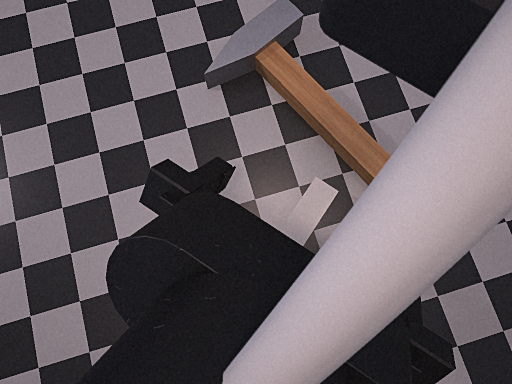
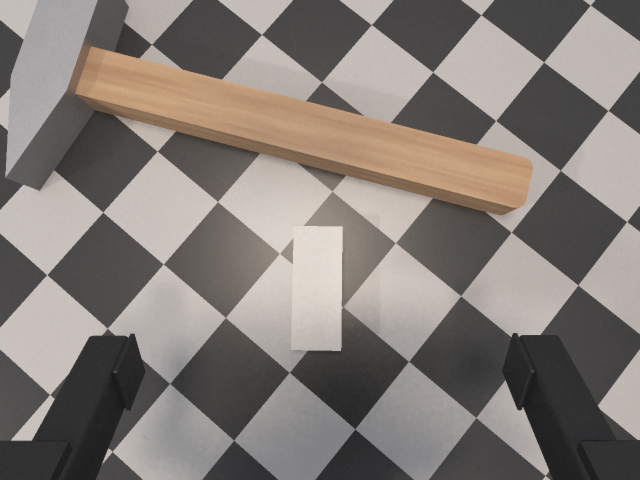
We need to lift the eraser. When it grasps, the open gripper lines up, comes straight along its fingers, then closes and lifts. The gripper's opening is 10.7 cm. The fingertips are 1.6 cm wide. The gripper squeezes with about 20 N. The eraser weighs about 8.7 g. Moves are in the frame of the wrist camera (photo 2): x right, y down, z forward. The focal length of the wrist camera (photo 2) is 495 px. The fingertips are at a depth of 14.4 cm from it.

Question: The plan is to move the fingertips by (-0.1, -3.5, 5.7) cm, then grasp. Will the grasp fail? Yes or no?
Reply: No

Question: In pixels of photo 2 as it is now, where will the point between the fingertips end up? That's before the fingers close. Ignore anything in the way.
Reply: (319, 235)
